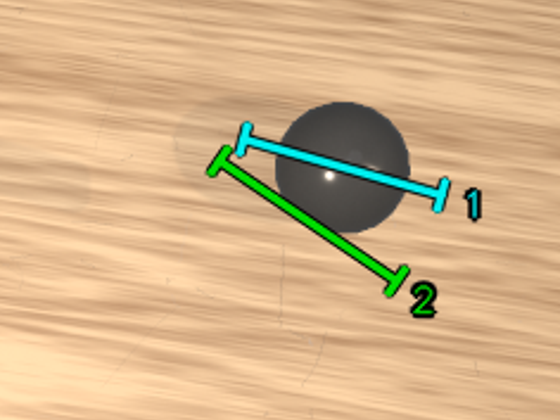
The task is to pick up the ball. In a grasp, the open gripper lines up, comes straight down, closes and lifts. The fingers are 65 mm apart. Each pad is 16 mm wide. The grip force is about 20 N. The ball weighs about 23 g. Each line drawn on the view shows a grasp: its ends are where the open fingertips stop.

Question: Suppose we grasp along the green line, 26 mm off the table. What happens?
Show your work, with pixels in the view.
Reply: Open fingertips: (219, 160) and (396, 281)
Way in: clear.
The fingers overlap it by 11 mm from their tips.
They only catch its edge, so the first finger pushes it aside.
Answer: A finger catches its edge, and pushes it aside.
